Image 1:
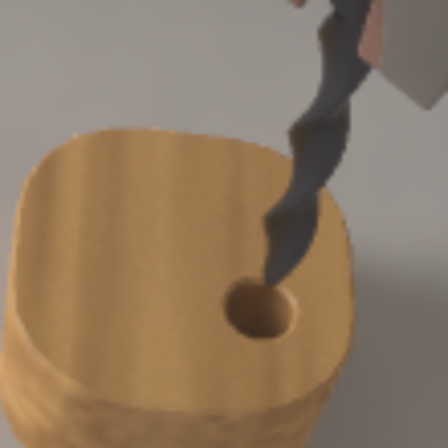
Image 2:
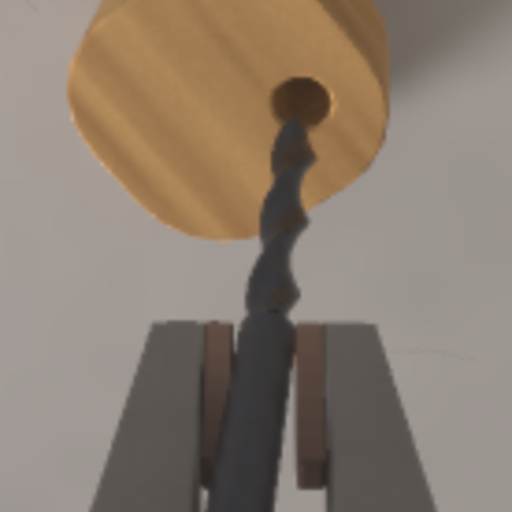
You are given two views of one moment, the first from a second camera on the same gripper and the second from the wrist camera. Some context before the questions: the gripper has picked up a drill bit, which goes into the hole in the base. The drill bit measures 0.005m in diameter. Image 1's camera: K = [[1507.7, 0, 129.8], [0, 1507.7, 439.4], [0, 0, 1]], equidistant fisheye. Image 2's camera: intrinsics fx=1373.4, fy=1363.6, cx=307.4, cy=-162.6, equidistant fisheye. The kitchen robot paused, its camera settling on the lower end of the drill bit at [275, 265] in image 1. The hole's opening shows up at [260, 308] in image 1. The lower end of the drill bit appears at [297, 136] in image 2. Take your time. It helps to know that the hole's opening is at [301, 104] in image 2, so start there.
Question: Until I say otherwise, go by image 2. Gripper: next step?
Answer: It's lined up and straight, so slide it straight in.
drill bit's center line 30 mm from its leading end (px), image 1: [346, 48]
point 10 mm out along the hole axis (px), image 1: [282, 249]
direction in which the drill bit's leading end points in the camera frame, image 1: [-0.10, 0.46, 0.88]
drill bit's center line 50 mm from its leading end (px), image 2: [250, 445]
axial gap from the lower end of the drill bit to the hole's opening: 0.75 cm
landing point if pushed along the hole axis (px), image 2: [301, 105]
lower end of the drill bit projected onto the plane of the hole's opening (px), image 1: [259, 309]
